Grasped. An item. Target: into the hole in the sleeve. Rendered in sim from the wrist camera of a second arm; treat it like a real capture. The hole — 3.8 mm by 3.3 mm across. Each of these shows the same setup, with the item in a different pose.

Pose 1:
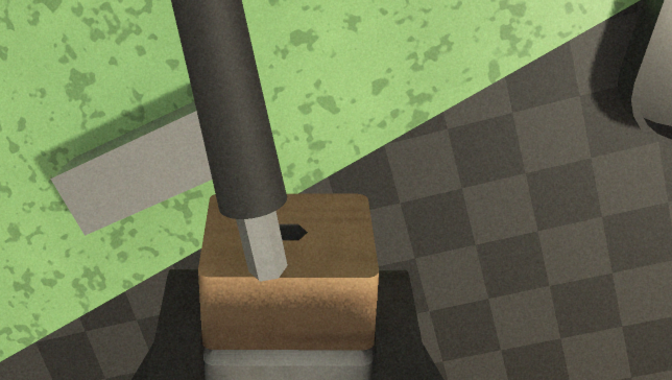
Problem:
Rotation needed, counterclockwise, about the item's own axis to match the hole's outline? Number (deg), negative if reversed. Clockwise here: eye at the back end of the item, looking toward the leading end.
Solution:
-3.1
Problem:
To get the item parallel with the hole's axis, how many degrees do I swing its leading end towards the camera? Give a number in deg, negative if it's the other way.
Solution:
5.9
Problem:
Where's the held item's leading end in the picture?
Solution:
(268, 269)
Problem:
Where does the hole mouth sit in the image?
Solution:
(288, 232)

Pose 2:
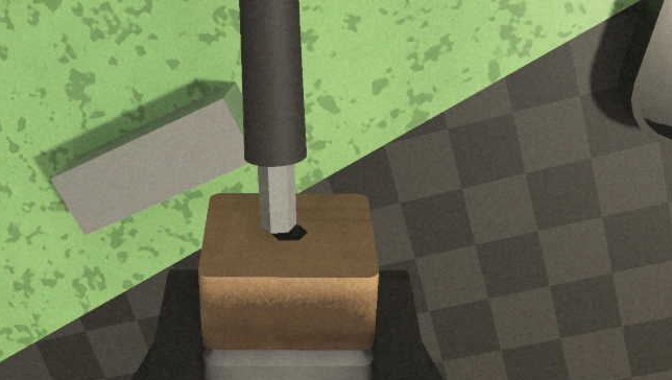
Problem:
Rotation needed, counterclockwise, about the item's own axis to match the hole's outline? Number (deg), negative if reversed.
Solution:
-5.8
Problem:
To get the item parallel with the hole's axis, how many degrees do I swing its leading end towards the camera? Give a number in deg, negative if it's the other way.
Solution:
-1.6
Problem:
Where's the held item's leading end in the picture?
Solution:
(278, 225)
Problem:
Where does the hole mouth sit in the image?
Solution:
(288, 232)

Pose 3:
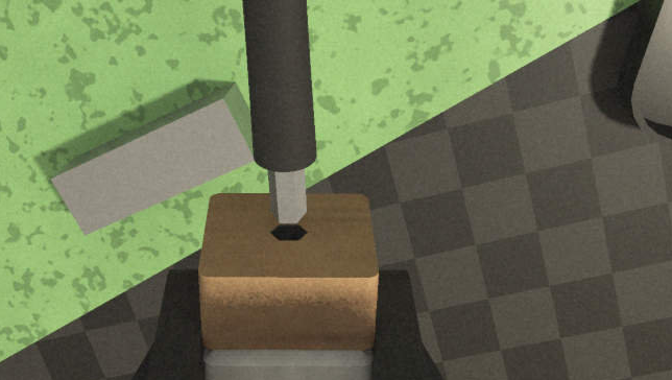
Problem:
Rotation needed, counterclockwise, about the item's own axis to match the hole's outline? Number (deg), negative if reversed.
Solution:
3.5
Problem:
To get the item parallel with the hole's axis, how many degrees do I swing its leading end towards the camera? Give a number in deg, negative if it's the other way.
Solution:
15.3
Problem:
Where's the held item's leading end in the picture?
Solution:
(289, 212)
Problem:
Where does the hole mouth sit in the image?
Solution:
(288, 232)

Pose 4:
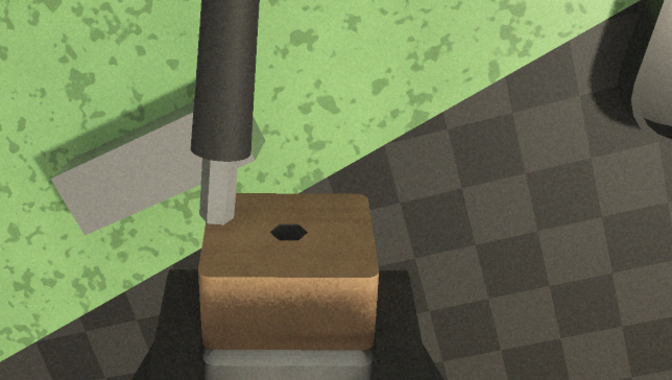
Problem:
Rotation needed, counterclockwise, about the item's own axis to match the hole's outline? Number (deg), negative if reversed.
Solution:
0.0
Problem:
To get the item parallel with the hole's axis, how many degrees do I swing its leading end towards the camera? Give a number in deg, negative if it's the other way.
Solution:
-0.2
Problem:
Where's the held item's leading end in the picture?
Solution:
(216, 217)
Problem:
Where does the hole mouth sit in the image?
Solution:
(288, 232)
